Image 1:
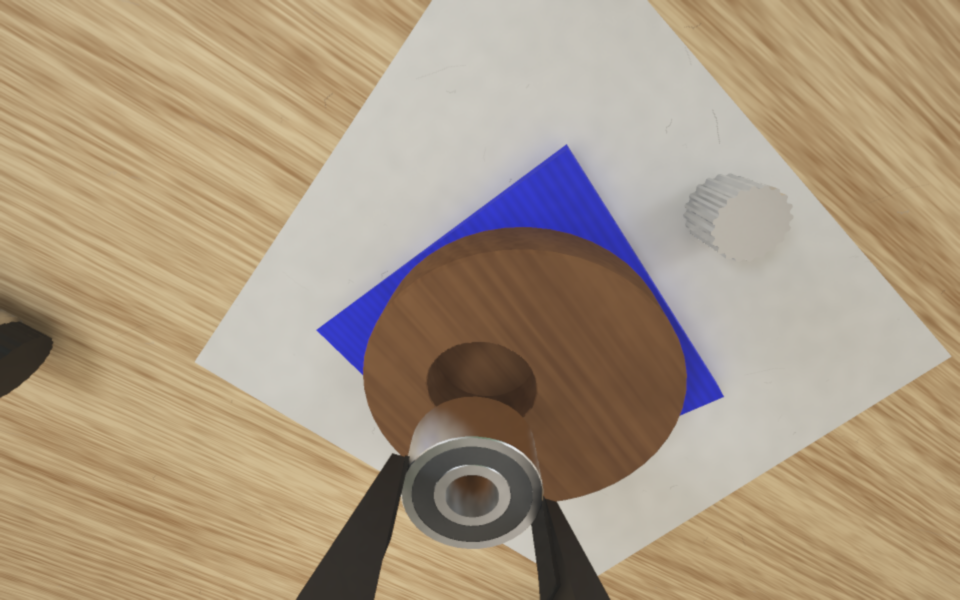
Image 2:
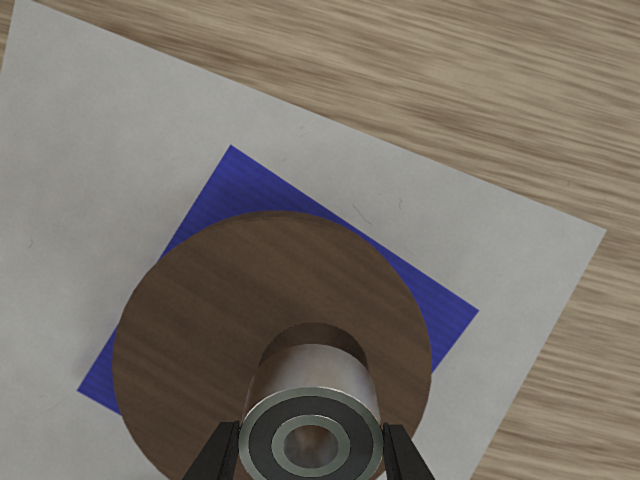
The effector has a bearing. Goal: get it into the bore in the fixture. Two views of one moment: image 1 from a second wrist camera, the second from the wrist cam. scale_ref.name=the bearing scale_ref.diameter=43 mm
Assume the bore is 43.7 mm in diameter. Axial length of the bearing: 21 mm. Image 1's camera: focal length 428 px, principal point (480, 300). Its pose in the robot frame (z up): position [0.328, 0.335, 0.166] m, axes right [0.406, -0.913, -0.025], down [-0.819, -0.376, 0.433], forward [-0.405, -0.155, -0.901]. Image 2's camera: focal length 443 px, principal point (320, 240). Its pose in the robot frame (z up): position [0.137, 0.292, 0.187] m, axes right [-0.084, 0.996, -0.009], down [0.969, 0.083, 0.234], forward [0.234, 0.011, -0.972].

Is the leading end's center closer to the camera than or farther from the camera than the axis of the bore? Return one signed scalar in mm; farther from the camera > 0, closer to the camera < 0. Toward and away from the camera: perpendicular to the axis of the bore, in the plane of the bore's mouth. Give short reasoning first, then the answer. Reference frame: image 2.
Image 2: leading end at (312, 398), bore at (313, 375)
Image 1: leading end at (473, 450), bore at (481, 388)
Let g be the gap along the axis, d the offset away from image 2's camera, and s the offset to the right in image 2
s ≈ -1.0 mm
In image 2 it looks 7.6 mm out along the axis: 0.45 g + 0.89 d + 0.01 s = 7.6
In image 1 it looks 21.1 mm out along the axis: 0.64 g - 0.75 d - 0.16 s = 21.1
Solving: g = 26.8 mm, d = -5.0 mm
Final answer: -5.0
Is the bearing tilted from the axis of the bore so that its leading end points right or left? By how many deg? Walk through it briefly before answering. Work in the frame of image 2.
Leading end at (312, 398)
20 mm back along its center line: (311, 444)
If it were straight, that would be at (313, 435)
The difference has a component of 2.4 px left
At about 3.41 px/mm, that's 2.4 / 3.41 = 0.7 mm
Its rear end leans asin(0.7 / 20) = 2° that way, so its leading end points right
Final answer: Right, 2 degrees
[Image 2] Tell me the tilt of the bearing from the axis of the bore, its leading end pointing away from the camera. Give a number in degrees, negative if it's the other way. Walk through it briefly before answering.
If it were straight, the bearing would be seen about 30° from end-on
It's seen about 39° from end-on
Its rear end leans 39 - 30 = 9° farther from the camera, so its leading end points closer to the camera
Final answer: -9
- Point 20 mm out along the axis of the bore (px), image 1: (476, 425)
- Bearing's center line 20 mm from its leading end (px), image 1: (472, 494)
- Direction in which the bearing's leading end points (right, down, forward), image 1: [0.00, -0.34, 0.94]
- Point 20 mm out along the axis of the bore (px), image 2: (314, 401)
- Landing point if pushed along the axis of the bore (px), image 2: (311, 363)
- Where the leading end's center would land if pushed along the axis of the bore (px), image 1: (479, 398)
